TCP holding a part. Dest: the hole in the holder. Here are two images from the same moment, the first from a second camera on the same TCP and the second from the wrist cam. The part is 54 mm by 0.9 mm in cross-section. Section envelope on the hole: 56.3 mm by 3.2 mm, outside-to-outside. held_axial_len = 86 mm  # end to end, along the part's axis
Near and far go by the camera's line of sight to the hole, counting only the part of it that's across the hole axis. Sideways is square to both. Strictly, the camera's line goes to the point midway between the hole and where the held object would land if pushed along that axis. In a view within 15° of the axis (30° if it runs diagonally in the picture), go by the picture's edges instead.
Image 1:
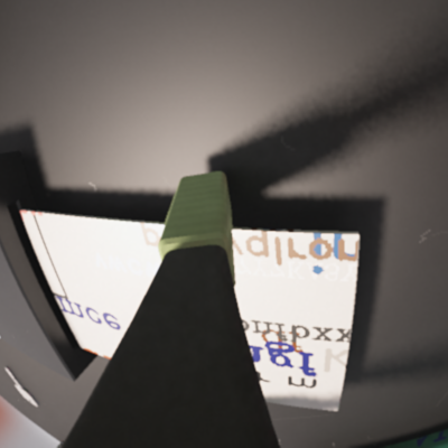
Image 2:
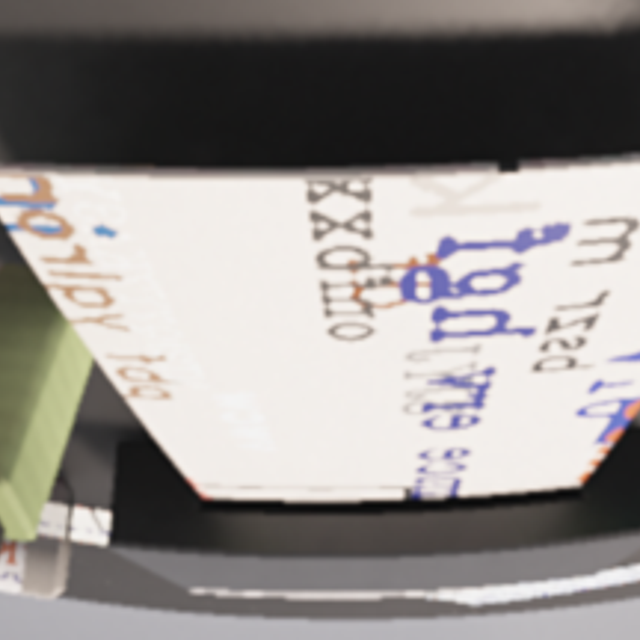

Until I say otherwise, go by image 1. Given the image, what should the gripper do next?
It's lined up and straight, so push it straight in.
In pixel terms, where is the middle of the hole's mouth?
[45, 284]
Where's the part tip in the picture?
[52, 287]
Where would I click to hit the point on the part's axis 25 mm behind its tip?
[109, 305]
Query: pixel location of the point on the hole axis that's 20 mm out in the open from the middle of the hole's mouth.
[86, 297]
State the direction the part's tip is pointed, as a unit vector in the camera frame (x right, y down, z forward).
[-0.93, 0.00, 0.37]
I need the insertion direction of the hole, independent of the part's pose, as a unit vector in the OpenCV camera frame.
[-0.92, 0.01, 0.39]
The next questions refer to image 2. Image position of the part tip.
[392, 495]
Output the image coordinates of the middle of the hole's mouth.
[390, 500]
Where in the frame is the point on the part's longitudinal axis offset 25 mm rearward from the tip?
[392, 450]
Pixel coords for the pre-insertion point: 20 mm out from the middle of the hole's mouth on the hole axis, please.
[387, 469]
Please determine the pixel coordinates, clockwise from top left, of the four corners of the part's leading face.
[213, 490], [569, 479], [570, 485], [213, 496]
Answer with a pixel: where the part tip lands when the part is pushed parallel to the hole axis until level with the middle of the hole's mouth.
[392, 499]
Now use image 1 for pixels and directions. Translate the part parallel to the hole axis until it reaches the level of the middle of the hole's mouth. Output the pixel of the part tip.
[46, 285]
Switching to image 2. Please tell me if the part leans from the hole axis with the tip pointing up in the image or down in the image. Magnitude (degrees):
1° down
